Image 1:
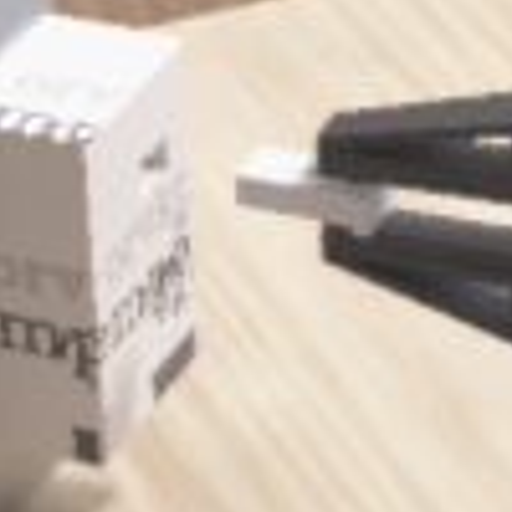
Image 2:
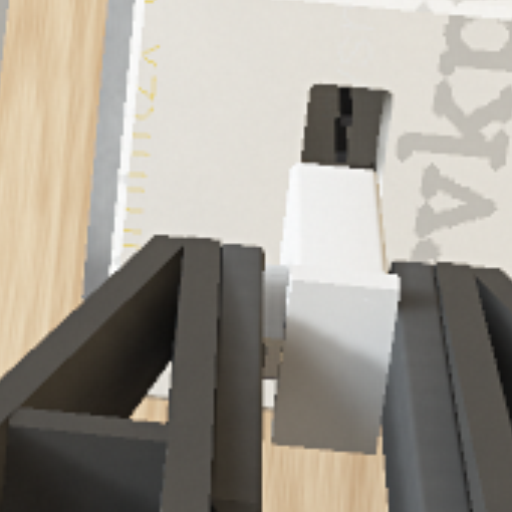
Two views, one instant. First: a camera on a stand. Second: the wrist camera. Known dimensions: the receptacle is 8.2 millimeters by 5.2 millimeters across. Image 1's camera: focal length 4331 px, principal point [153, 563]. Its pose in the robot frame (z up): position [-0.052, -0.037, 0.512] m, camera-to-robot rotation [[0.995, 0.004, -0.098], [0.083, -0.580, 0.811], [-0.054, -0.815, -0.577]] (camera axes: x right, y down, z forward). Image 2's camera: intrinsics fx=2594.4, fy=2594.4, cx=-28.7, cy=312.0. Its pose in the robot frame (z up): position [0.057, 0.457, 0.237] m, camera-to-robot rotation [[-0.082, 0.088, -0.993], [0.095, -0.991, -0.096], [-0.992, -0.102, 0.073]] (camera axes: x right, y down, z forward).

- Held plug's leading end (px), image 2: [327, 228]
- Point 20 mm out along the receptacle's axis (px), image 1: [293, 194]
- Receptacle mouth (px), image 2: [344, 147]
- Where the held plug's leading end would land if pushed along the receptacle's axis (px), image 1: [154, 158]
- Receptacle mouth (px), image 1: [153, 167]
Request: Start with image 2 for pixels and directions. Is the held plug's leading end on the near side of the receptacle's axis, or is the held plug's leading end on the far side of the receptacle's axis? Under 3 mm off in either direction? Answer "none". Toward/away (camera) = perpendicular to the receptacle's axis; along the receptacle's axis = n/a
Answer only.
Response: none
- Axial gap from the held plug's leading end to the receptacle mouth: 13.3 mm
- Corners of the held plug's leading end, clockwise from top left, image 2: [291, 160], [378, 168], [361, 295], [276, 286]
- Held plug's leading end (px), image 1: [246, 175]
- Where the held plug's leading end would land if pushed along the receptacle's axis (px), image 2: [324, 143]
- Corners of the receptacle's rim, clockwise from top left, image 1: [166, 135], [168, 169], [141, 199], [139, 164]
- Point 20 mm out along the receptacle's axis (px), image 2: [351, 281]
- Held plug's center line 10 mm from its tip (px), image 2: [330, 298]
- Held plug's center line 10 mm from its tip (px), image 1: [317, 188]
